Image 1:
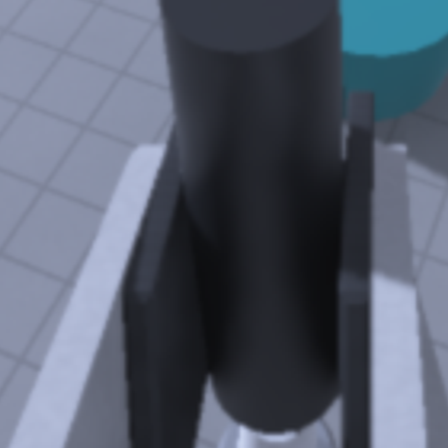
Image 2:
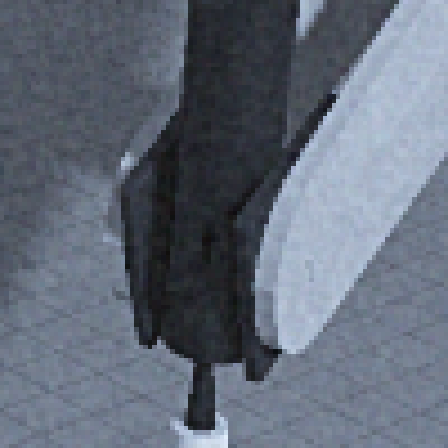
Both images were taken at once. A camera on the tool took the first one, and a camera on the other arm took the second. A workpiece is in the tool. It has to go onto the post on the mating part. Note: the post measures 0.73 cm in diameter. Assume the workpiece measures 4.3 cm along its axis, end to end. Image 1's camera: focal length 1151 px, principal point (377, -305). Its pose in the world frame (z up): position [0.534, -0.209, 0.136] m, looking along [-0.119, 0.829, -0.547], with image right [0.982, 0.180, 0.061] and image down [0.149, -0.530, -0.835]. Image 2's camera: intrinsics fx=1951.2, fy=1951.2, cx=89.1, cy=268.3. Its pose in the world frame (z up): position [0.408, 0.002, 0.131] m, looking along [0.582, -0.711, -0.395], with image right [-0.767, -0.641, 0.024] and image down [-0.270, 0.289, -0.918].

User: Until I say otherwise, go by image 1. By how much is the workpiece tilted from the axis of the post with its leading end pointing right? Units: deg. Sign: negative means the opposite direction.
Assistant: 3

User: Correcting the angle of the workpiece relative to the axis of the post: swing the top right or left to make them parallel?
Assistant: right

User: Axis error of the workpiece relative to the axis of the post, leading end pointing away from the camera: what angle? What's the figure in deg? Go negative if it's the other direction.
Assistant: -2

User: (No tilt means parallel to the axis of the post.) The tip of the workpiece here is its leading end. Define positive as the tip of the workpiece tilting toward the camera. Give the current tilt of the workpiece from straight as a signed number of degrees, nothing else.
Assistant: 2

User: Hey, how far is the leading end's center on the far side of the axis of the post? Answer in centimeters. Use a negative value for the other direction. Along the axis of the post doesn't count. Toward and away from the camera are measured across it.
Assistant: -0.2

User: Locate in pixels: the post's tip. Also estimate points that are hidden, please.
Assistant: (280, 357)

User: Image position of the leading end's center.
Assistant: (279, 362)

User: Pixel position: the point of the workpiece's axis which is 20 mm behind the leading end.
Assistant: (267, 212)

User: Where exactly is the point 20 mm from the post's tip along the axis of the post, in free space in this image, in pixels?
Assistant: (283, 220)

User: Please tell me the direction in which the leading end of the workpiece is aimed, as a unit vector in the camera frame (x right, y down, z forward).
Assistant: [0.00, 0.86, 0.52]

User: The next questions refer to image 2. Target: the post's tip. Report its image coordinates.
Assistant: (203, 366)

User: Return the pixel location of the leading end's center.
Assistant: (210, 340)

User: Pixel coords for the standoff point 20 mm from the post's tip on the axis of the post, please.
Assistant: (212, 200)

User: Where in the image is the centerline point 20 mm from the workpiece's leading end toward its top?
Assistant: (226, 179)

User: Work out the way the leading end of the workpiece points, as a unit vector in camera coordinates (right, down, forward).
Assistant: [-0.06, 0.89, 0.45]

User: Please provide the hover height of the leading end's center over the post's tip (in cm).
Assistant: 0.2

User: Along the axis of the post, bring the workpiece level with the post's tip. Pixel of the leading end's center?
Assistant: (209, 360)

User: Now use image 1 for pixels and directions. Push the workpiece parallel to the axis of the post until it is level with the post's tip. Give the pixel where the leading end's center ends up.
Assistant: (279, 377)

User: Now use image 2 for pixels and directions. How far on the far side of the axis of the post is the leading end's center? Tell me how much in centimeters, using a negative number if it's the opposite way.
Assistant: 0.2

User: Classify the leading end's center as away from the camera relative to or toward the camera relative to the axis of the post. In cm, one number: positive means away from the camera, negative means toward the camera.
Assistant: 0.2
